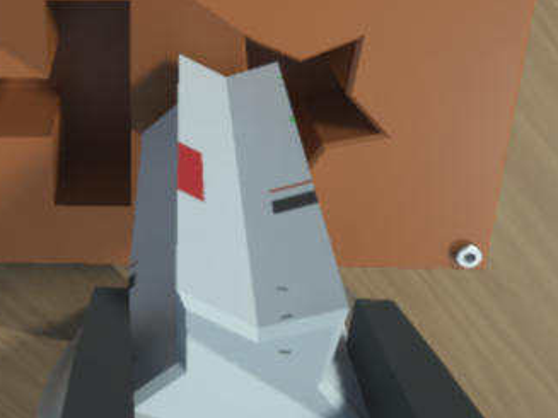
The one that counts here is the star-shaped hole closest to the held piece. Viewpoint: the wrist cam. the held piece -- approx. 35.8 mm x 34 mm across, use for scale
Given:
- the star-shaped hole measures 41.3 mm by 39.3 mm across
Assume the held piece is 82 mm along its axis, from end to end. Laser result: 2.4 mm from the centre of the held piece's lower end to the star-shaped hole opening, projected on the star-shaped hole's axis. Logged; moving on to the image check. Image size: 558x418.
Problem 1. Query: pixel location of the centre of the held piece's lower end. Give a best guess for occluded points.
(220, 115)

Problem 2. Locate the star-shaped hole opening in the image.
(296, 109)

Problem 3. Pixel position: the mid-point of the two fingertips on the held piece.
(238, 320)

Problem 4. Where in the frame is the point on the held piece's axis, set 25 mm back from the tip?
(226, 171)

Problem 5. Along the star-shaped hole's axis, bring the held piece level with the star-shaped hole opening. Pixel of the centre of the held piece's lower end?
(219, 110)

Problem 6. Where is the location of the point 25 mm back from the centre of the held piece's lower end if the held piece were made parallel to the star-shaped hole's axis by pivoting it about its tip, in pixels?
(233, 172)

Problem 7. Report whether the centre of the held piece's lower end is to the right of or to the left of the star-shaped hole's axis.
Left

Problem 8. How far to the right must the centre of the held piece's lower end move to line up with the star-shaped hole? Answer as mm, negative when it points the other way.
17.2

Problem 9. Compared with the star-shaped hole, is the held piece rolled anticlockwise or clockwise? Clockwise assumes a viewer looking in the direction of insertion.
Clockwise

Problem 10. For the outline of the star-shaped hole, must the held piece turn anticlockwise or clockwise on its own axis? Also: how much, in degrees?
Anticlockwise, 4°
